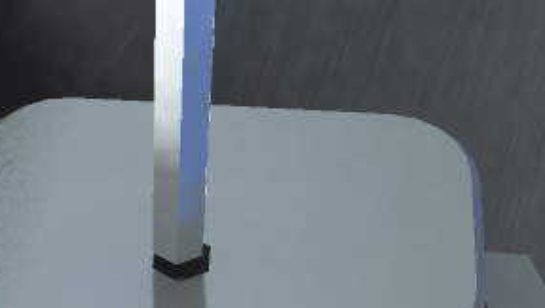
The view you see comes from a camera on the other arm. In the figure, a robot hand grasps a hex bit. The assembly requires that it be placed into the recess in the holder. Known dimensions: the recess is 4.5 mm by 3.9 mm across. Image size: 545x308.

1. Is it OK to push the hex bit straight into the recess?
Yes. It's lined up and straight, so push it straight in.
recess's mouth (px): (181, 257)
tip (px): (178, 245)
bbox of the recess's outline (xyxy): [152, 234, 210, 281]
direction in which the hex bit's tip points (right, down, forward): [0.01, 0.56, 0.83]
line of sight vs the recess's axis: 41°
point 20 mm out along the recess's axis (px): (189, 29)
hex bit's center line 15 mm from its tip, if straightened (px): (183, 78)
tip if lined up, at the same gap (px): (181, 245)
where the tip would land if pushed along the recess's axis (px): (177, 257)
